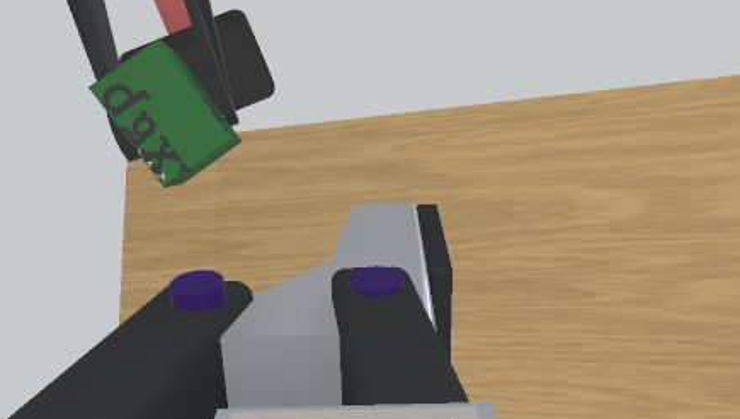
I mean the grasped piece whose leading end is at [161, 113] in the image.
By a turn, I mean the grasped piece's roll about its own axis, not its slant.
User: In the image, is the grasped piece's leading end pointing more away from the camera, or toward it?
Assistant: Toward

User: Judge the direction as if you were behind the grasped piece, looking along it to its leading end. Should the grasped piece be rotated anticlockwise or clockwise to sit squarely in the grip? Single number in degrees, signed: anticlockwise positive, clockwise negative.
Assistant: 15.8

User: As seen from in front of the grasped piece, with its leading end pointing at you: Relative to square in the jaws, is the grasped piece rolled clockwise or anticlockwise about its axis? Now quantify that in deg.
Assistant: Anticlockwise, 15.8°
